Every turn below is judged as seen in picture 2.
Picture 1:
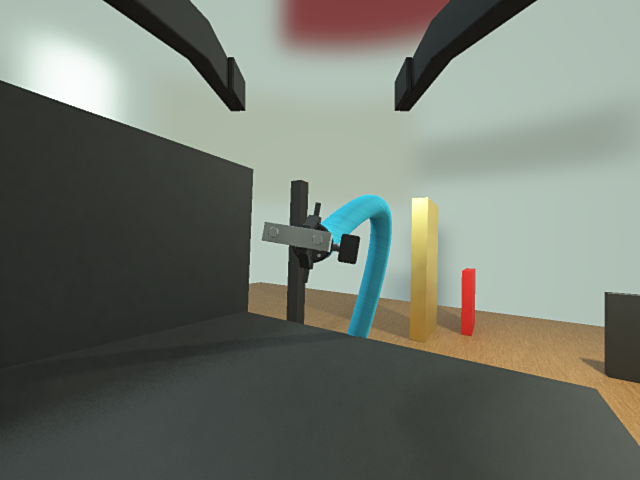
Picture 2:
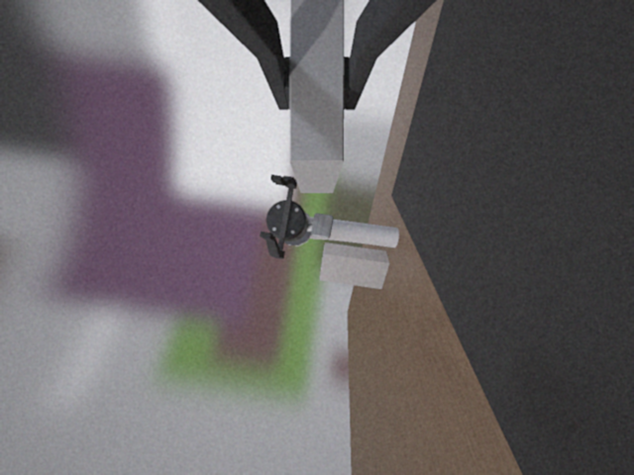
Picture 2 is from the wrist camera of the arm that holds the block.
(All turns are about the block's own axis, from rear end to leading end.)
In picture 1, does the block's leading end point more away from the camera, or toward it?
toward
